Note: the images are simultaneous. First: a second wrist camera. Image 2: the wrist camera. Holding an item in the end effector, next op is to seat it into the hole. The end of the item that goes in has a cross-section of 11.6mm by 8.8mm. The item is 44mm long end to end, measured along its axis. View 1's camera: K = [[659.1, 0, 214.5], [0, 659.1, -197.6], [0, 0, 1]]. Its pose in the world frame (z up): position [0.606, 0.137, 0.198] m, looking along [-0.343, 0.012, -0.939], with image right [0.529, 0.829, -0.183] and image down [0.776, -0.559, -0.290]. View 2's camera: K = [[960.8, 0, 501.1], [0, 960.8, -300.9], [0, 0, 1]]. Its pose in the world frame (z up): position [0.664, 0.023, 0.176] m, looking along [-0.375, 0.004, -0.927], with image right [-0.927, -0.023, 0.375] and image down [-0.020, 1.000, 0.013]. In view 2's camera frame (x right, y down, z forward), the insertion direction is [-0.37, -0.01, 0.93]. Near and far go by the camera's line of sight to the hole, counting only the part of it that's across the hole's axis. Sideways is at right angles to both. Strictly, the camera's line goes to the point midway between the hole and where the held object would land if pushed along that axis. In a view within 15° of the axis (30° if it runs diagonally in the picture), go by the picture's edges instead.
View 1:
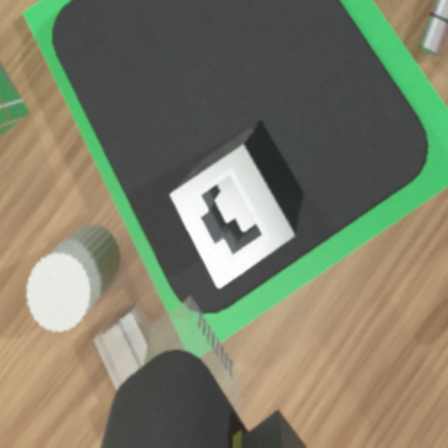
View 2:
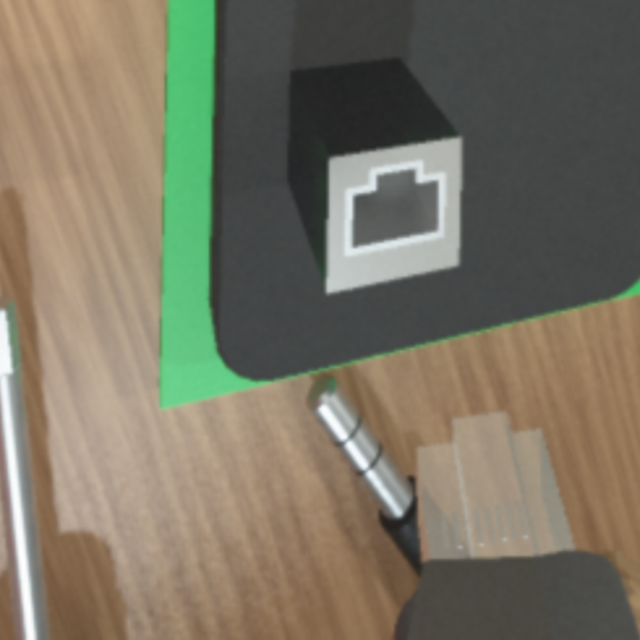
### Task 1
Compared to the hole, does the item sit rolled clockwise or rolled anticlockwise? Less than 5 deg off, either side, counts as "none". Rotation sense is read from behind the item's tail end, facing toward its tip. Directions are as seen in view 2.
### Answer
none
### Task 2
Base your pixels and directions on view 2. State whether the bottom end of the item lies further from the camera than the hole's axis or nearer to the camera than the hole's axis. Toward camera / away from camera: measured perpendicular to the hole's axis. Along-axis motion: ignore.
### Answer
Nearer
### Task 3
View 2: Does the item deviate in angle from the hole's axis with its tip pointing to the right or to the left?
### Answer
Right
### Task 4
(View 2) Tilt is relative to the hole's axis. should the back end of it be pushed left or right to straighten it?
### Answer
right
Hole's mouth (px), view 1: (231, 214)
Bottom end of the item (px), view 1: (196, 349)
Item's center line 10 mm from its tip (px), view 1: (190, 404)
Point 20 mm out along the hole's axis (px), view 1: (212, 248)
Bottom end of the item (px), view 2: (479, 469)
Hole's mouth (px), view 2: (396, 213)
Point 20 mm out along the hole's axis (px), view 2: (442, 298)
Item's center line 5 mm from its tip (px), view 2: (488, 517)
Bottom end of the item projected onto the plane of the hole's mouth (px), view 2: (362, 218)
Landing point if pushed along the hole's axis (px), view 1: (243, 238)
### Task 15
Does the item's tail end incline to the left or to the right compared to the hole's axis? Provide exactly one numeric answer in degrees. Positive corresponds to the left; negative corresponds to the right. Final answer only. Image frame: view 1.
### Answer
-11
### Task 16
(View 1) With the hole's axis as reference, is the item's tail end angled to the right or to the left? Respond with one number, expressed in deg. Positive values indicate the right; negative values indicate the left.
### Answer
11
